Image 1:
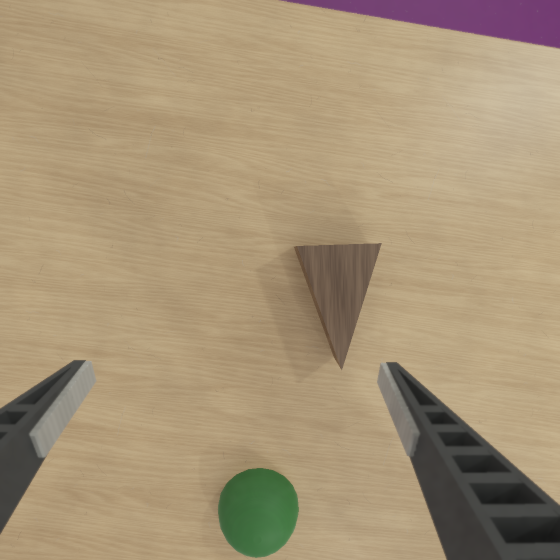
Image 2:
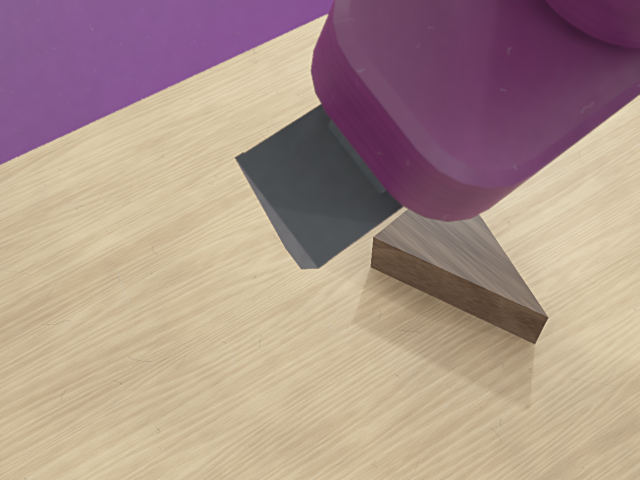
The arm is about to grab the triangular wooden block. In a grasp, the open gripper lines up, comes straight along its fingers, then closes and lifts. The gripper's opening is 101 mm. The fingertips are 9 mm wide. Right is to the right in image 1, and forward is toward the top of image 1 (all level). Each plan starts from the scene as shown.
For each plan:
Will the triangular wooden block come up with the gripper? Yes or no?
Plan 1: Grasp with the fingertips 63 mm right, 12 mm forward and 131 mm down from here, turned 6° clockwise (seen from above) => No
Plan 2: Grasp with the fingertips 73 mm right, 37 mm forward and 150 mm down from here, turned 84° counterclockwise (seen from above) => No
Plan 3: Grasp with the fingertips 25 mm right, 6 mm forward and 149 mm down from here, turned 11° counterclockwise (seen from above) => No
